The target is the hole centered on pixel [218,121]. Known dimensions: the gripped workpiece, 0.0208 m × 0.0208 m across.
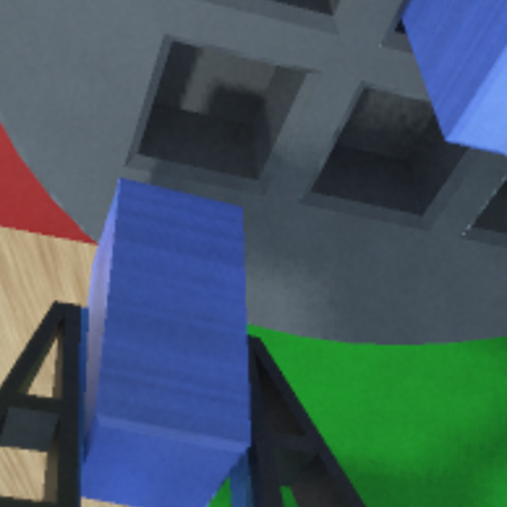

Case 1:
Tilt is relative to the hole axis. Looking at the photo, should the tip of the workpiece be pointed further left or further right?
It should be pointed further left.

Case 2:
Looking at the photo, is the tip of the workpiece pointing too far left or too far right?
It's pointing too far right.

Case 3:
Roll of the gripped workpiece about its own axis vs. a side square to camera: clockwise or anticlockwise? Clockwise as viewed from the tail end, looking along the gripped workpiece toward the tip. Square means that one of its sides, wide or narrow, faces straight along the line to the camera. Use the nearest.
Clockwise

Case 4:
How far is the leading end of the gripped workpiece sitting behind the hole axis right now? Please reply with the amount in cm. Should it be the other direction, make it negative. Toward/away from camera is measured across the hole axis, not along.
1.17

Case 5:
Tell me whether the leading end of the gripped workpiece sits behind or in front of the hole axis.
Behind

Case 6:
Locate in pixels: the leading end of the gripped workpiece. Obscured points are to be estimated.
(164, 233)

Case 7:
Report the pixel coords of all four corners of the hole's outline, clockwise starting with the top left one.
(172, 46), (308, 79), (258, 186), (136, 160)

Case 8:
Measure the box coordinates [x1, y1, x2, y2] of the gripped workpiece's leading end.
[98, 179, 235, 281]

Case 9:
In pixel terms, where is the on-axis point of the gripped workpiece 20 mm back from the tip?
(159, 320)

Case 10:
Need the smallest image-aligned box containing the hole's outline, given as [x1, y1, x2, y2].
[136, 46, 308, 186]

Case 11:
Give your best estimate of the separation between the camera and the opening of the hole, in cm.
15.3 cm

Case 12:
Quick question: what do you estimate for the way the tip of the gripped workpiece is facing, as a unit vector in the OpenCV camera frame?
[0.06, -0.77, 0.63]

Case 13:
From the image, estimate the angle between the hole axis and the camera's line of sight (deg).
35

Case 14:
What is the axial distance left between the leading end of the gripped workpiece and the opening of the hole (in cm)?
1.47

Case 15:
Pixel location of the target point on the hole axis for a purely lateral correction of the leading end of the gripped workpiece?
(222, 175)

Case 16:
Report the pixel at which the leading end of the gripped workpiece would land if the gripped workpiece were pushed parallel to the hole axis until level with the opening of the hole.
(164, 178)
